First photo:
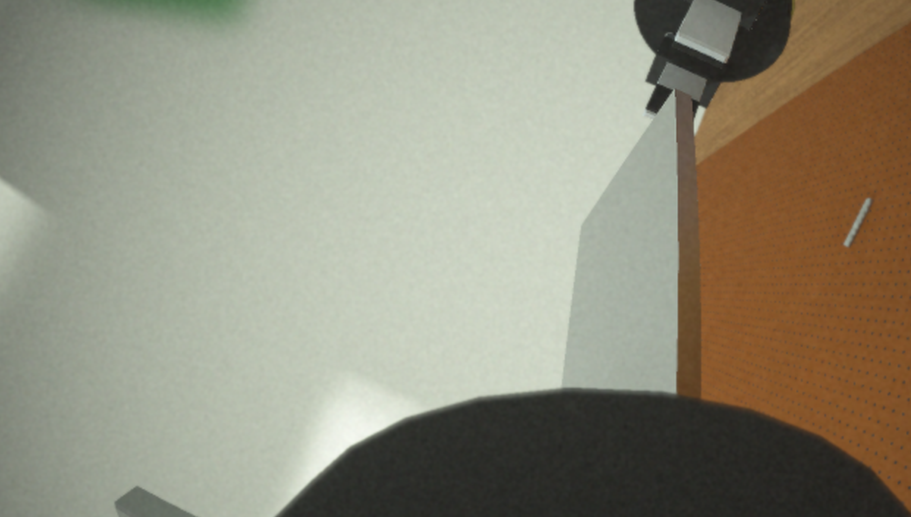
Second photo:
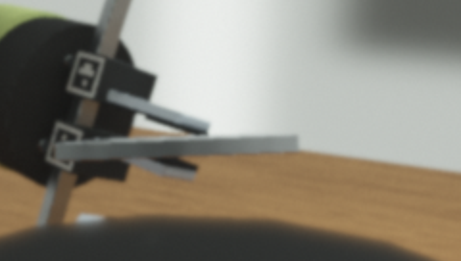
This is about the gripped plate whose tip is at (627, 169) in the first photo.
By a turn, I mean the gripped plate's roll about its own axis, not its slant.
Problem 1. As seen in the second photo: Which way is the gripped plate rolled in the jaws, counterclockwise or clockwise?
Counterclockwise
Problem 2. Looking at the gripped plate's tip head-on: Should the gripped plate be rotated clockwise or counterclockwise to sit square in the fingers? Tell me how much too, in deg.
Clockwise, 19.6°
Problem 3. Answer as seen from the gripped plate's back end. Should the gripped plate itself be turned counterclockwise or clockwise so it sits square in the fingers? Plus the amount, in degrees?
Counterclockwise, 19.6°
